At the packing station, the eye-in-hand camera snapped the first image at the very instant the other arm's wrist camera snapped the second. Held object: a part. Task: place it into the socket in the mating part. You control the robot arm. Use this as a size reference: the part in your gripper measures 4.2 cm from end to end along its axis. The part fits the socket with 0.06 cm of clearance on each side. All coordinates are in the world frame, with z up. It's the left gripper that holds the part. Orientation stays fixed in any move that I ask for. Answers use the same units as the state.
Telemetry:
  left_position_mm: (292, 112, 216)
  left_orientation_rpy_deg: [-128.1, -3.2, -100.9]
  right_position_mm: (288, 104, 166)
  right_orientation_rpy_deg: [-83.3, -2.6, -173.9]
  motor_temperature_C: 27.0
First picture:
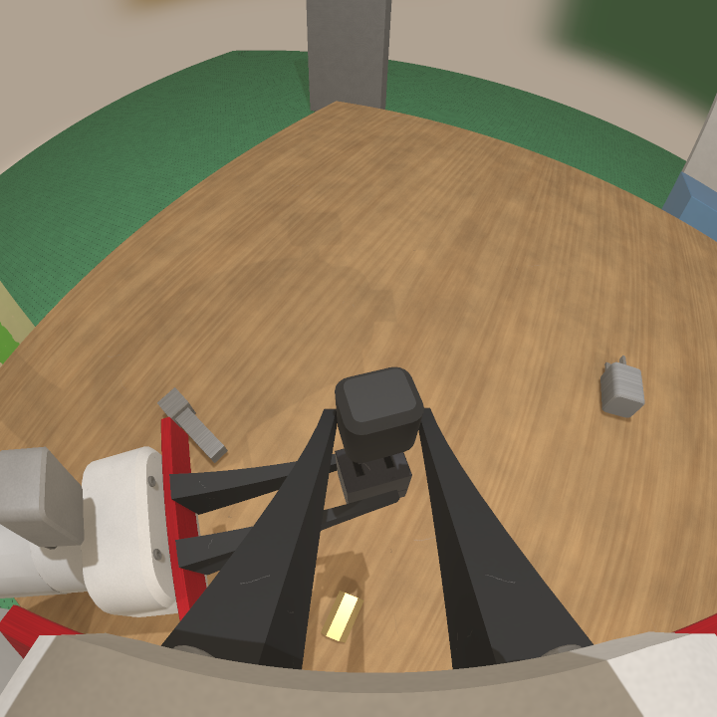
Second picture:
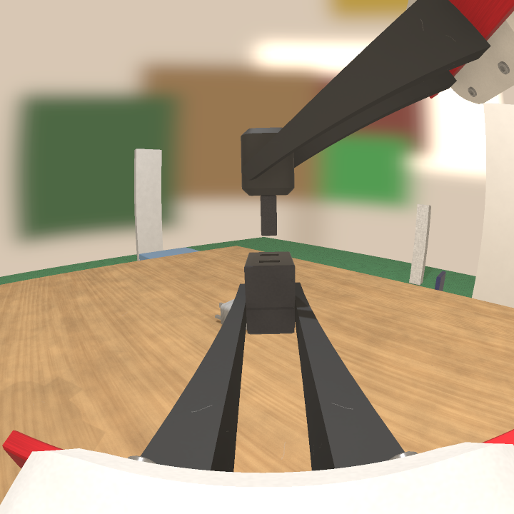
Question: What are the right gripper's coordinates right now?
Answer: (288, 104, 166)
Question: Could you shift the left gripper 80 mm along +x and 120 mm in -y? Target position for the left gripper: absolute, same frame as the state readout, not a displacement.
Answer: (372, -8, 216)
